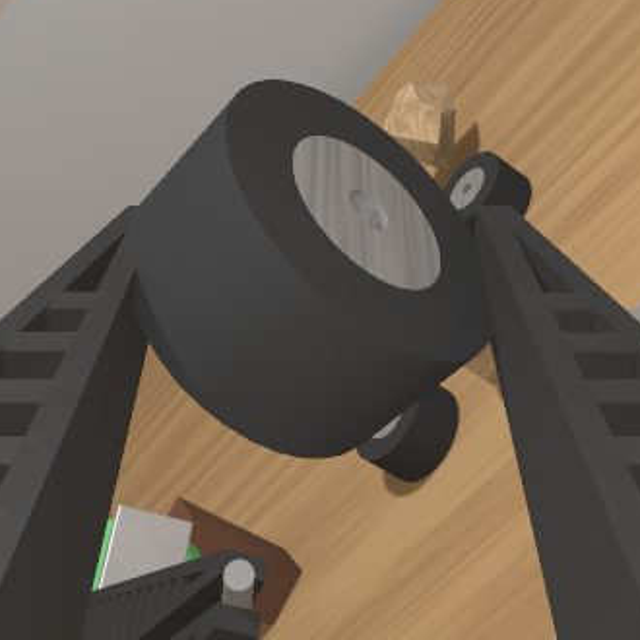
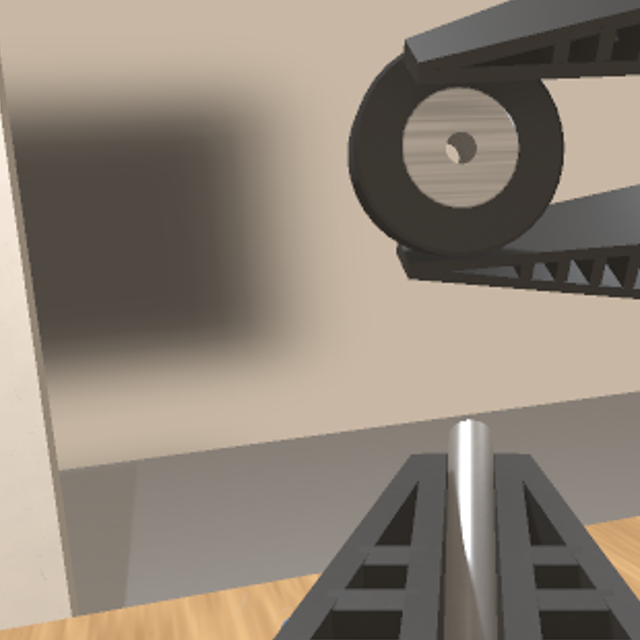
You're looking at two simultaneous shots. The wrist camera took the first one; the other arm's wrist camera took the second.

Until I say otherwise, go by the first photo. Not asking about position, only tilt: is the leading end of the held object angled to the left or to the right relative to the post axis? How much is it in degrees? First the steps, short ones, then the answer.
Leading end at (259, 312)
20 mm back along its center line: (364, 213)
If it were straight, that would be at (268, 203)
The difference has a component of 98.3 px to the right
At about 8.99 px/mm, that's 98.3 / 8.99 = 10.9 mm
Its rear end leans asin(10.9 / 20) = 33° that way, so its leading end points to the left
So: 33 deg left

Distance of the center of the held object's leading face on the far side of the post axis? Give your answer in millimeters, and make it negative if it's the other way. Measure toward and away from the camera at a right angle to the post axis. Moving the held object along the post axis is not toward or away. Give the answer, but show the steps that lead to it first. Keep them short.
The first photo: leading end at (259, 312), post at (239, 575)
The second photo: leading end at (461, 147), post at (470, 436)
Let g be the gap along the axis, d the offset away from the first photo's camera, and s the offset to the right in the first photo
s ≈ -0.1 mm
In the first photo it looks 29.5 mm out along the axis: 0.36 g + 0.93 d = 29.5
In the second photo it looks 53.1 mm out along the axis: 0.69 g + 0.04 d - 0.72 s = 53.1
Solving: g = 76.7 mm, d = 2.0 mm
So: 2.0

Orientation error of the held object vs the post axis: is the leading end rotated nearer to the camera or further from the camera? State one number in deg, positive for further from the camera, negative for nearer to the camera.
-9
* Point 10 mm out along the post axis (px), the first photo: (241, 551)
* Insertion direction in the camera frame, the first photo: [-0.10, 0.71, 0.70]
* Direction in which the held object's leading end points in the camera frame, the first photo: [-0.63, 0.64, 0.45]
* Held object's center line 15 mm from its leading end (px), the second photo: (449, 155)
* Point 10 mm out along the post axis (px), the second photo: (470, 384)
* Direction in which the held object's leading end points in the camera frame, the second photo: [0.17, 0.12, -0.98]
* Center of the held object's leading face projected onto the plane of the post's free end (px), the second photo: (456, 435)
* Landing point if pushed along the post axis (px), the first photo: (239, 565)

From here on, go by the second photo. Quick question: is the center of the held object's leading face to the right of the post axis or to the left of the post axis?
Left
